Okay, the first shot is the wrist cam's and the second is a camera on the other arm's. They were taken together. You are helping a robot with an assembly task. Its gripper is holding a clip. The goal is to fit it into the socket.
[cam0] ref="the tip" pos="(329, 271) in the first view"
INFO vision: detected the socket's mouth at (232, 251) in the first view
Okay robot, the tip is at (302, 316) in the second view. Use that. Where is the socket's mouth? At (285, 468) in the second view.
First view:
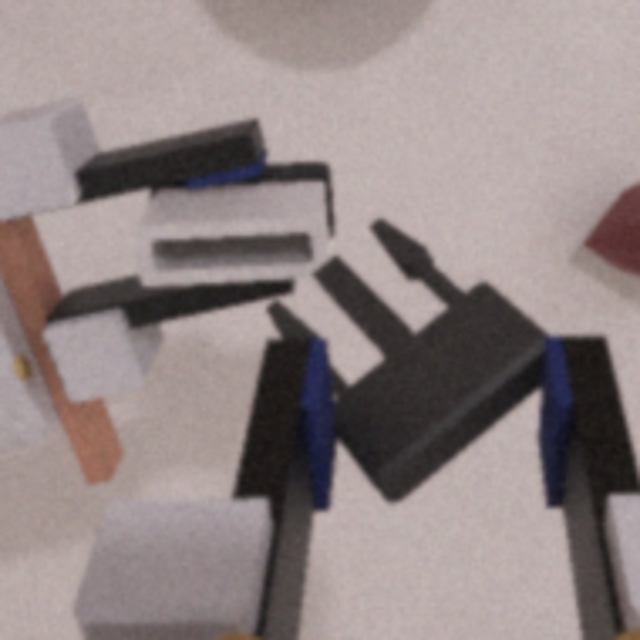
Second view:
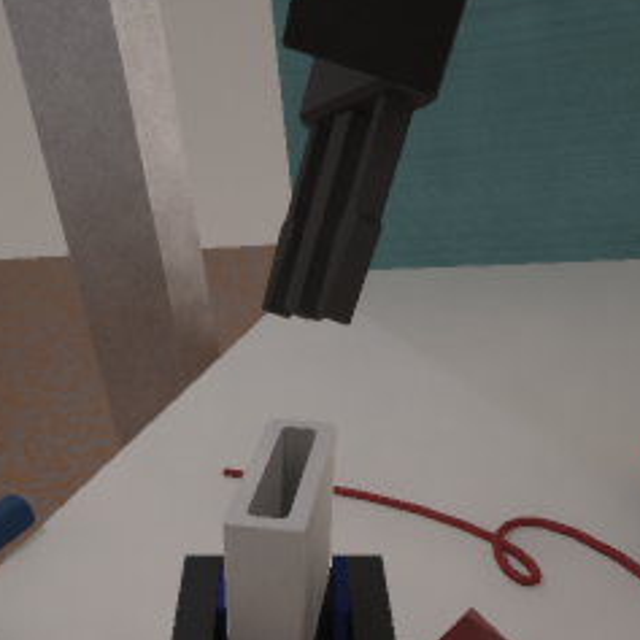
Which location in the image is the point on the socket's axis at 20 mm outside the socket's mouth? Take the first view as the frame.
(222, 287)

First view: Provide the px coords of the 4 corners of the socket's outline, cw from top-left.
(149, 240), (311, 232), (313, 263), (154, 271)

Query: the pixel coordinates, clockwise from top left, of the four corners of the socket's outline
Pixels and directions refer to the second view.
(282, 426), (318, 429), (287, 519), (244, 515)

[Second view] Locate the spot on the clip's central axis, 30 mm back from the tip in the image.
(365, 93)

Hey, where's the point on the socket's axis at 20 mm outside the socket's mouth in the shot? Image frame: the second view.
(286, 326)

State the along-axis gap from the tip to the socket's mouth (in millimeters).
16.1 mm

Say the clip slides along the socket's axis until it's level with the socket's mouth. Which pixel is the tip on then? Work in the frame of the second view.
(300, 419)

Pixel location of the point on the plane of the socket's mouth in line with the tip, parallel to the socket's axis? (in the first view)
(328, 243)

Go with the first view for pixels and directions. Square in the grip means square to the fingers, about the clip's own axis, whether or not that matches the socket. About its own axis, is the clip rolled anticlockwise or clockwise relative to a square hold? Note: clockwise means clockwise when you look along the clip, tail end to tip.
Anticlockwise

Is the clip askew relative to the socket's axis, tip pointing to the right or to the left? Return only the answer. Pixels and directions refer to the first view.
Left

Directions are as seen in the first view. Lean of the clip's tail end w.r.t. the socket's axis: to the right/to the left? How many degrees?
Right, 26 deg

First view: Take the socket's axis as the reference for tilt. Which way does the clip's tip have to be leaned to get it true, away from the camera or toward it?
Away

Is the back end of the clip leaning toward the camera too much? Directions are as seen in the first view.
No

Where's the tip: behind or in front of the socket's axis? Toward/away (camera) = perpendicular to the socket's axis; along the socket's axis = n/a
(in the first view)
In front

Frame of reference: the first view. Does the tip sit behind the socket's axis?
No

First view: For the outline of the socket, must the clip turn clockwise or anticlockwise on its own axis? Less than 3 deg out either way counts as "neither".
Clockwise

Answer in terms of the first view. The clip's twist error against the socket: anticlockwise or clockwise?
The twist error is anticlockwise.

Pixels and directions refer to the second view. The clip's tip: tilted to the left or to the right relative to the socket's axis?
Left

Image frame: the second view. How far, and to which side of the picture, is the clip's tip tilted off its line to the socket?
16° to the left

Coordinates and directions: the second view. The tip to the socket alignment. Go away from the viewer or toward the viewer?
Toward

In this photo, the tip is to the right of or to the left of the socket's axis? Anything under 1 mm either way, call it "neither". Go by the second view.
Right
